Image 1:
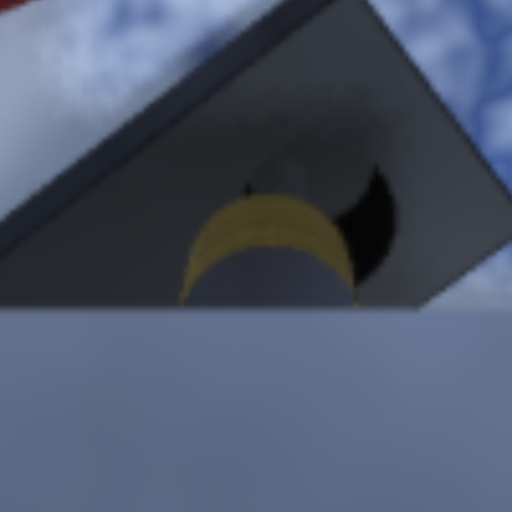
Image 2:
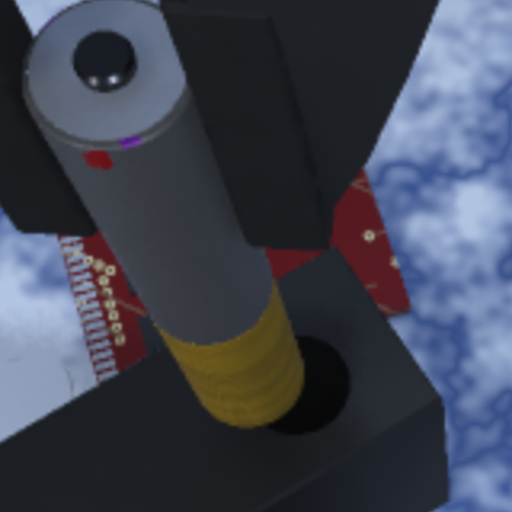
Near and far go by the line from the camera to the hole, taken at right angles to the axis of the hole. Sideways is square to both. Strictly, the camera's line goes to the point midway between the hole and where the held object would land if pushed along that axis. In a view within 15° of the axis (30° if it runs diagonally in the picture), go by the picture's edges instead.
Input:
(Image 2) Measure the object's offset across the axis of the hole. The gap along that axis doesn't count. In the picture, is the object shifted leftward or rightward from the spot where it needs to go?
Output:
It's shifted leftward.
